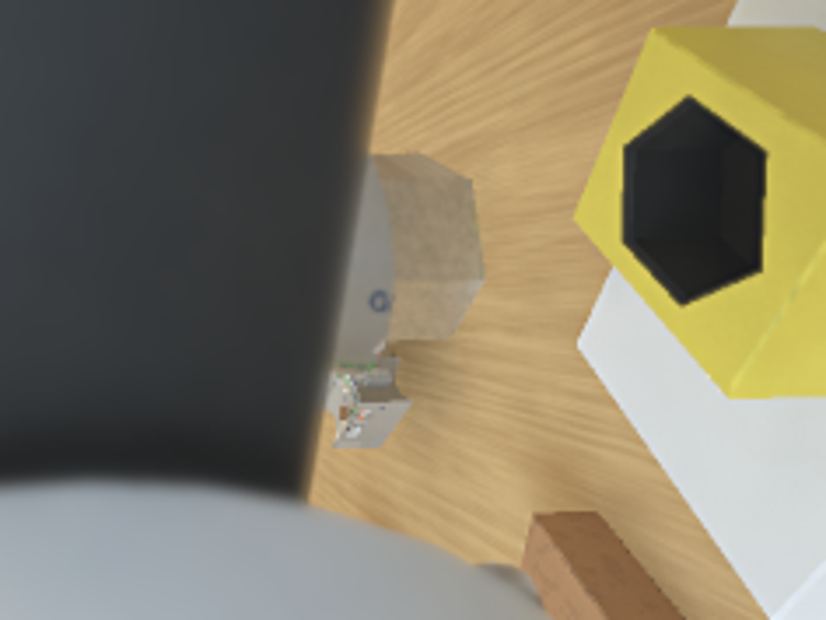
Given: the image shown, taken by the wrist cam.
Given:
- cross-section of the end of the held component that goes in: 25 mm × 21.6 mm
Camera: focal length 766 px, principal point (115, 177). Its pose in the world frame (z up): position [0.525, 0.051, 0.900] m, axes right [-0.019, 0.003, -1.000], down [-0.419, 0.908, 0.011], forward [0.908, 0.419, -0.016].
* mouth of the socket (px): (684, 201)
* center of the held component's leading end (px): (441, 243)
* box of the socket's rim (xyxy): [625, 108, 759, 295]
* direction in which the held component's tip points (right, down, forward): [1.00, -0.01, 0.03]
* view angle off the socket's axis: 52 deg
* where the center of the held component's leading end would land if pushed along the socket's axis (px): (666, 240)

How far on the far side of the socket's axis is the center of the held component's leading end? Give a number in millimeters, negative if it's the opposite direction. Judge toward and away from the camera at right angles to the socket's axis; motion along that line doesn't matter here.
3.6

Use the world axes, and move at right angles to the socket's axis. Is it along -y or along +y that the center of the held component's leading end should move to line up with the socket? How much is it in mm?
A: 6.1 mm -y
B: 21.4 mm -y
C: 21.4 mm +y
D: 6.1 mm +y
A

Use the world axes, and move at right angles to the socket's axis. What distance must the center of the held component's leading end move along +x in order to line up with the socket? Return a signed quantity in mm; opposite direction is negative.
-0.7

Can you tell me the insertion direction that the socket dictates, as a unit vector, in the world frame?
[0.00, 0.00, -1.00]

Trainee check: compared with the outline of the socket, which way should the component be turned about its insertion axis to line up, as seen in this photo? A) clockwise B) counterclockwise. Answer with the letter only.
A

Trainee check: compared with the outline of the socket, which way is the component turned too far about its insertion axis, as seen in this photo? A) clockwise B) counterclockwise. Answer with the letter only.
B

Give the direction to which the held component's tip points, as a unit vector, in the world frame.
[0.02, 0.01, -1.00]
